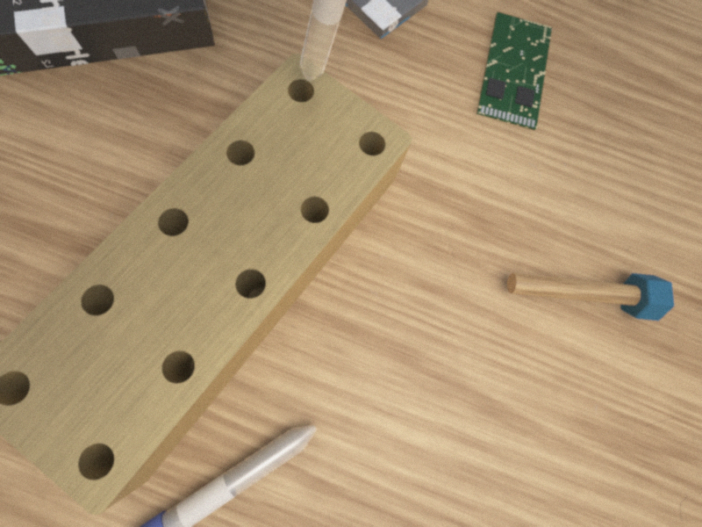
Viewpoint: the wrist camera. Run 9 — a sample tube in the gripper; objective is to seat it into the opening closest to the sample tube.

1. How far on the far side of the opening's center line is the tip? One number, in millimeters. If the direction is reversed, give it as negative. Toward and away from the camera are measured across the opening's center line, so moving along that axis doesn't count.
2.5
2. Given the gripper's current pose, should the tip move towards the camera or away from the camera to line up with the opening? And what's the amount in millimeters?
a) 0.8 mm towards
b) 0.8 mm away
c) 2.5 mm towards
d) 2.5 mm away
c
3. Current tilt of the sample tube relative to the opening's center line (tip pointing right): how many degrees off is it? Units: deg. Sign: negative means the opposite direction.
-8
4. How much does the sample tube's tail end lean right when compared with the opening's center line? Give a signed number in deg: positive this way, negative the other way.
8
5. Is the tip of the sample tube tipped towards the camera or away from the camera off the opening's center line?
Away
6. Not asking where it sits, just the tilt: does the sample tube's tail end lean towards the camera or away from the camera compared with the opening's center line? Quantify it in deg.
Towards, 6°
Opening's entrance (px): [301, 90]
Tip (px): [308, 78]
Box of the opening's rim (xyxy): [287, 79, 314, 102]
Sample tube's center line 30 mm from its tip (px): [324, 20]
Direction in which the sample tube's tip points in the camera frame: [-0.24, 0.14, 0.96]
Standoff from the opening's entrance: 3.6 mm
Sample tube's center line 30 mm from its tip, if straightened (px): [308, 9]
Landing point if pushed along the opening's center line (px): [308, 85]
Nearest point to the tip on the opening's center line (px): [300, 84]
